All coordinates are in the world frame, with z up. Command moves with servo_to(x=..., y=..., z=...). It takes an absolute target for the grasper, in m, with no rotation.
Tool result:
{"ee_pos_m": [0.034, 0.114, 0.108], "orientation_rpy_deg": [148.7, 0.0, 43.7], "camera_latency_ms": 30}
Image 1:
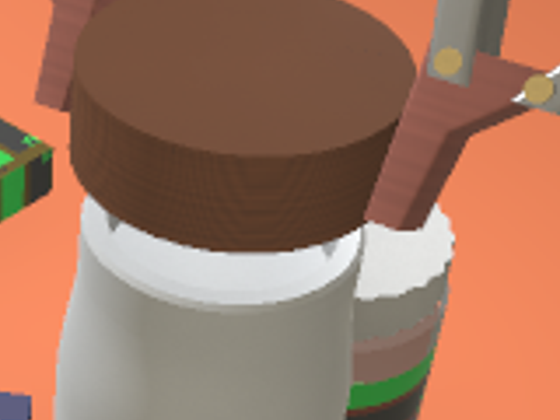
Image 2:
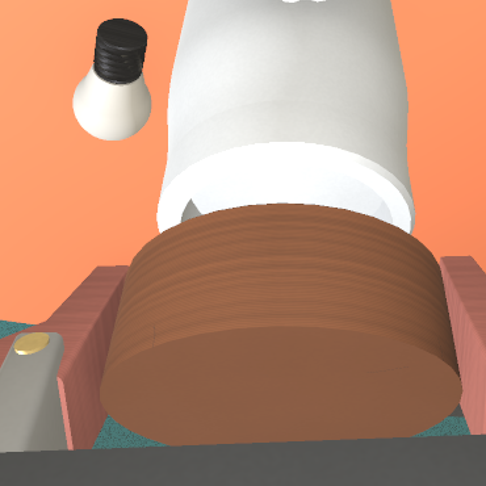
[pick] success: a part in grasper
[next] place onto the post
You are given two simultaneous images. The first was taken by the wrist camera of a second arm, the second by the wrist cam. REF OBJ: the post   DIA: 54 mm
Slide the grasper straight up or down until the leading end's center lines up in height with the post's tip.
servo_to(x=0.034, y=0.114, z=0.094)
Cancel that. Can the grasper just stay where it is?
servo_to(x=0.034, y=0.114, z=0.108)
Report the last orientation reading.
[148.7, 0.0, 43.7]
